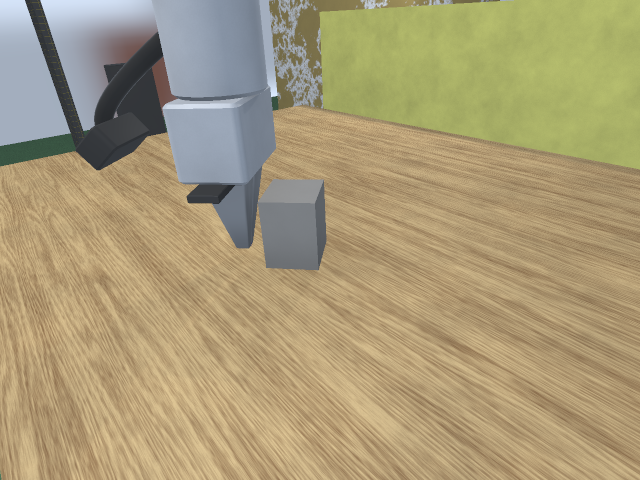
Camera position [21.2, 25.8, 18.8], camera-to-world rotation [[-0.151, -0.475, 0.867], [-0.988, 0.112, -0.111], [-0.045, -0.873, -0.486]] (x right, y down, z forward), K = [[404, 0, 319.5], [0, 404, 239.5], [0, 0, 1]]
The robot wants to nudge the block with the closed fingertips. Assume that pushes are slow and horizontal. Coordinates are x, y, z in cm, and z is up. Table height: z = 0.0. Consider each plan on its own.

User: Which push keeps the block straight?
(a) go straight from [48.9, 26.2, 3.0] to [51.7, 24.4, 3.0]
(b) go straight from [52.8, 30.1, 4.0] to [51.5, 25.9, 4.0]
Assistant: (a)

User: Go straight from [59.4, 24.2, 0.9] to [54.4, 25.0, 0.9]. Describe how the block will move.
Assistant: It slides, and turns counterclockwise by about 15° (seen from above).

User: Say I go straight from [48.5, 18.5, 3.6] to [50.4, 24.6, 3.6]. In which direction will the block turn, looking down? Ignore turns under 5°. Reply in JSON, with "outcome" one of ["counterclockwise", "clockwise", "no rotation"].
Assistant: {"outcome": "clockwise"}
